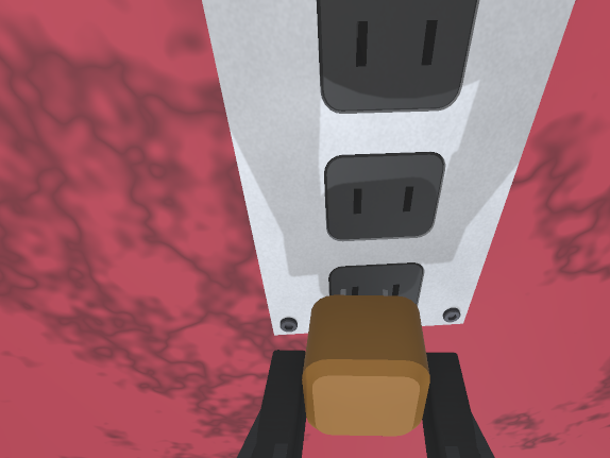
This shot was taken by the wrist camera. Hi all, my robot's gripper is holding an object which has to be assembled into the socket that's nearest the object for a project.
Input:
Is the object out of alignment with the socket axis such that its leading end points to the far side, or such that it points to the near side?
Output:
Far side

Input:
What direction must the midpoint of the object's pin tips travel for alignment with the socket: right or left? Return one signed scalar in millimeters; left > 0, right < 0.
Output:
-4

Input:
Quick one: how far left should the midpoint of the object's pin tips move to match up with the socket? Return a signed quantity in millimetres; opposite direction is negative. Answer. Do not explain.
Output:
-4

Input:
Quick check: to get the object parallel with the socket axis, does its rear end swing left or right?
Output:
Right

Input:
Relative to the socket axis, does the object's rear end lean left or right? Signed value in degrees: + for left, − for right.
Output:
5

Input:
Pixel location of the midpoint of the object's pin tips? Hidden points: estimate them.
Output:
(363, 297)

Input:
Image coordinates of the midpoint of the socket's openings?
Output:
(375, 293)

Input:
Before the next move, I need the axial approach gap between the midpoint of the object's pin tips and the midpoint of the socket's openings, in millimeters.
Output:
1 mm

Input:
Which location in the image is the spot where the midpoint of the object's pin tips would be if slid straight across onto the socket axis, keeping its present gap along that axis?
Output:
(375, 296)

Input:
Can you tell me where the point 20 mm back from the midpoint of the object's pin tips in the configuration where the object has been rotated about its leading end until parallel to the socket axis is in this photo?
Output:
(371, 347)

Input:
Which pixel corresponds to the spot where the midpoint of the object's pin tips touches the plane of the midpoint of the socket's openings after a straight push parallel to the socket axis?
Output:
(363, 294)
